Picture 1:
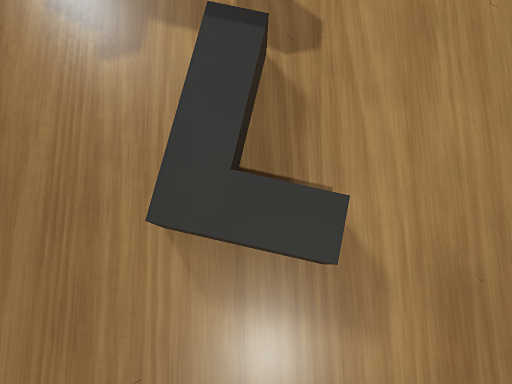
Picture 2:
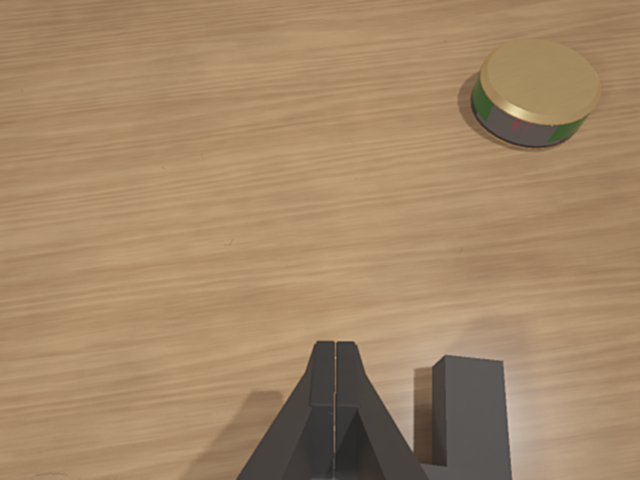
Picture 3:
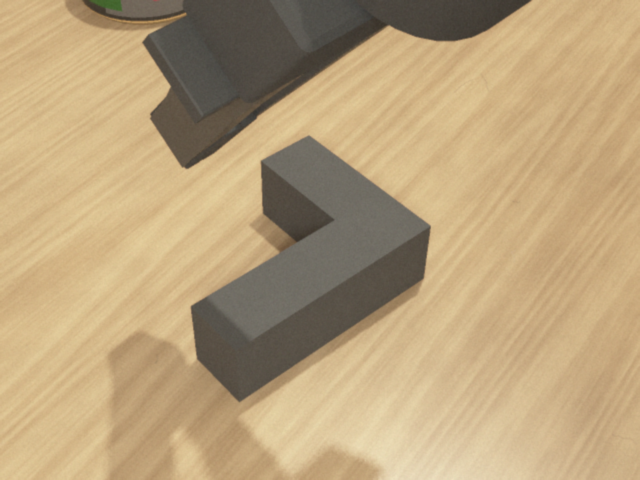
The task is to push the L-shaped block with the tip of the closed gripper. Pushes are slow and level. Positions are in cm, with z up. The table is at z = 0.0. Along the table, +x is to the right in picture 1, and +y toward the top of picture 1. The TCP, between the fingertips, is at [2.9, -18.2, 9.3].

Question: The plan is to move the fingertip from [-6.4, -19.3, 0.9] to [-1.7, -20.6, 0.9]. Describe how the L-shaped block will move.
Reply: It slides, and turns clockwise by about 5° (seen from above).
